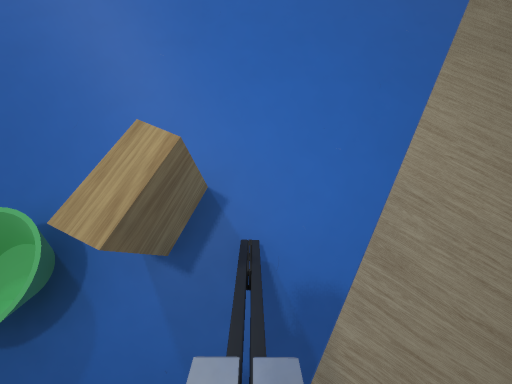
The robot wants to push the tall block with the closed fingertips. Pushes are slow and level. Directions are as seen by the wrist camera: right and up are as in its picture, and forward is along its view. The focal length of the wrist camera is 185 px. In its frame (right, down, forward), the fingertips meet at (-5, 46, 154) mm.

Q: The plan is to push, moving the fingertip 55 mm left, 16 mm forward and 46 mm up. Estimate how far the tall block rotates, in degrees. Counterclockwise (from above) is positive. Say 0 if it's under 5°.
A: 17

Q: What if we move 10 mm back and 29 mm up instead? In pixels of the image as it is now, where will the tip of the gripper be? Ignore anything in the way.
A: (249, 214)
